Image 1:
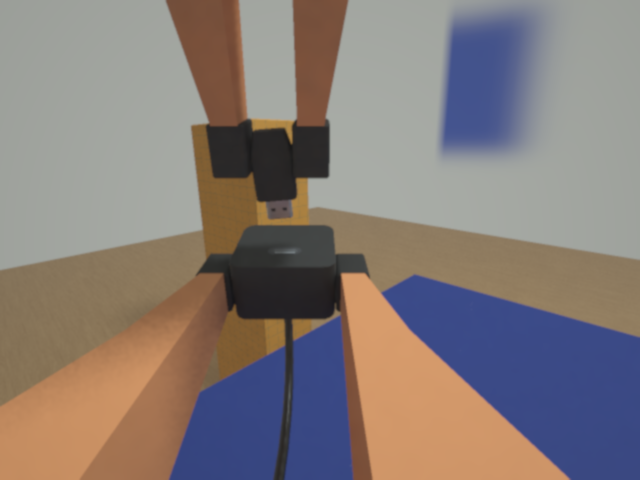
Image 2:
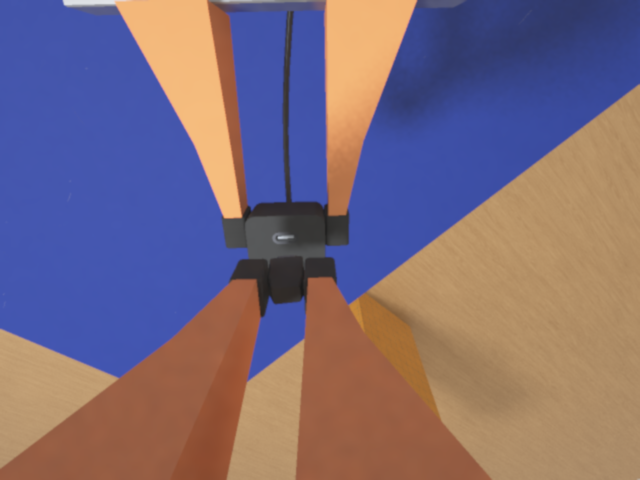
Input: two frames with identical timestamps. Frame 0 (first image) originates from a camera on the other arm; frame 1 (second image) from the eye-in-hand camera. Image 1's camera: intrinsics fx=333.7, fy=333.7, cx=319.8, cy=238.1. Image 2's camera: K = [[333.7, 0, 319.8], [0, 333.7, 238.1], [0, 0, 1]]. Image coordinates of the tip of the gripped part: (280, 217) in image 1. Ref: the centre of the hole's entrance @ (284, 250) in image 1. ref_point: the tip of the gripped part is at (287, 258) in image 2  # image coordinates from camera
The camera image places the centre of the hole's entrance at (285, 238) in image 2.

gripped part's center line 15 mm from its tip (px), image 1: (274, 172)
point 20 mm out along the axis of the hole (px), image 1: (281, 192)
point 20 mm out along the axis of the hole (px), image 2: (280, 259)
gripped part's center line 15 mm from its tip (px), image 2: (286, 276)
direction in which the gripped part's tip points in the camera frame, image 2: [-0.08, -0.38, 0.92]
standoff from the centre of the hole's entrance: 10 mm
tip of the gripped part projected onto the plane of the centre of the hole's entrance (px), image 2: (289, 247)
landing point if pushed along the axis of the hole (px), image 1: (282, 244)
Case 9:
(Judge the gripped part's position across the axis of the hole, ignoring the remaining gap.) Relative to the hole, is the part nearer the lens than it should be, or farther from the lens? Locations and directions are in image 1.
Farther
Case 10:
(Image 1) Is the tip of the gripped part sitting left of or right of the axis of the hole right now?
left
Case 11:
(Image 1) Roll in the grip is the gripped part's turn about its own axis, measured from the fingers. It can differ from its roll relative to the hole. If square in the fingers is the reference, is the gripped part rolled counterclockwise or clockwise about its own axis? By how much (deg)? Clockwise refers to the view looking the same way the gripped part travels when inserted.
2° counterclockwise
